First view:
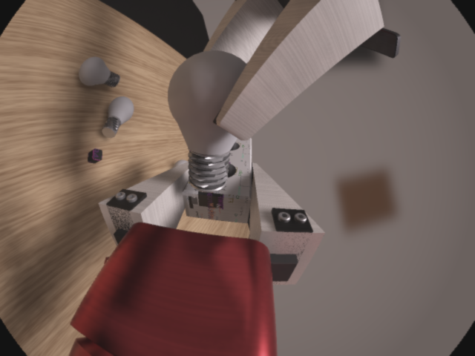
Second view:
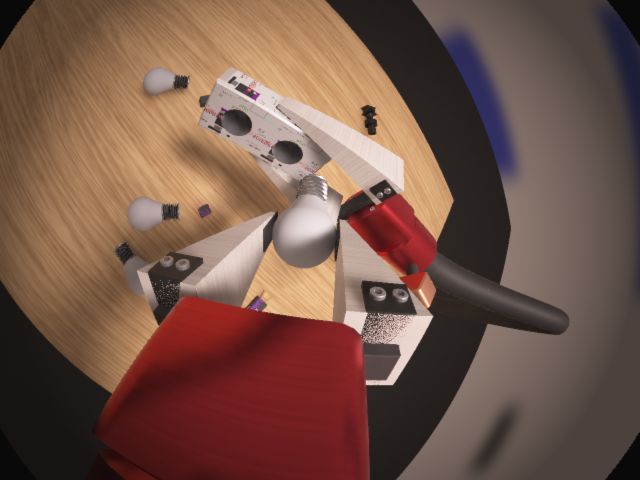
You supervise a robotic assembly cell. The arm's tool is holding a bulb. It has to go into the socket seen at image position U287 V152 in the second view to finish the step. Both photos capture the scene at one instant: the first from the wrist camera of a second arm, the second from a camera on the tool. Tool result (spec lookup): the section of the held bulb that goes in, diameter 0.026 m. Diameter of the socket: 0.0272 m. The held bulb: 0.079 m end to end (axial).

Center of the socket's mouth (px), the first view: (220, 169)
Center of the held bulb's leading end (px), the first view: (207, 181)
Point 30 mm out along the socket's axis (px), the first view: (221, 137)
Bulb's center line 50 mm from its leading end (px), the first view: (212, 104)
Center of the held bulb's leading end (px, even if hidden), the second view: (314, 183)
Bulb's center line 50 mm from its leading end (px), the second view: (305, 229)
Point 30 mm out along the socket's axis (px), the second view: (279, 177)
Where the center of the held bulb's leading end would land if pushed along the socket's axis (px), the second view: (316, 174)
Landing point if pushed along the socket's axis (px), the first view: (208, 194)

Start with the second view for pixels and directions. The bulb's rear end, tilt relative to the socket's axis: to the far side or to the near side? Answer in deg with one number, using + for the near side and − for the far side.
4

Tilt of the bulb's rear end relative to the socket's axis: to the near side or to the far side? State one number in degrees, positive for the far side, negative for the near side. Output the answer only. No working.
-4

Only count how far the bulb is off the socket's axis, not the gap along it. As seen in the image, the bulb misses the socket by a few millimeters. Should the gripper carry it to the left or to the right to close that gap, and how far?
To the left, 29.4 mm

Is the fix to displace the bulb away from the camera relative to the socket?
No

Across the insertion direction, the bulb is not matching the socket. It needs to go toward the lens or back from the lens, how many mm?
Toward the lens, 17.9 mm.

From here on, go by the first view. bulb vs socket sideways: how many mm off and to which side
9.6 mm, left

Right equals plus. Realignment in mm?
9.6 mm
